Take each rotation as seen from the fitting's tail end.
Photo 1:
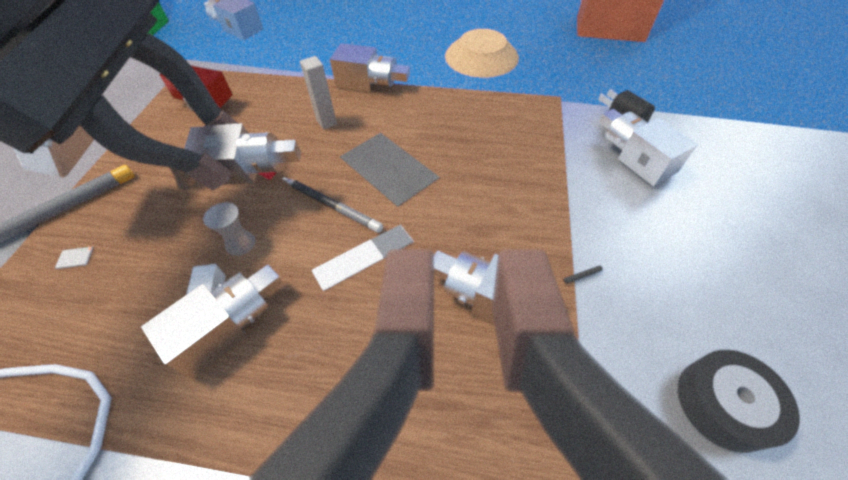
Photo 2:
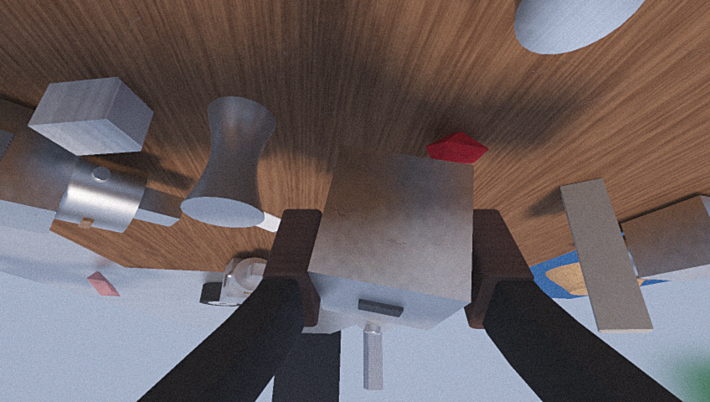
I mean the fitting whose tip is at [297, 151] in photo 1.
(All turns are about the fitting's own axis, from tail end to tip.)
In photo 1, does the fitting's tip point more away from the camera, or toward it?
toward
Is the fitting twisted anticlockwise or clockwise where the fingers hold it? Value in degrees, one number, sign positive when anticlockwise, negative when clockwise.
-10
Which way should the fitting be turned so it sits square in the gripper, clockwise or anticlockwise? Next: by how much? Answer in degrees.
10 degrees anticlockwise
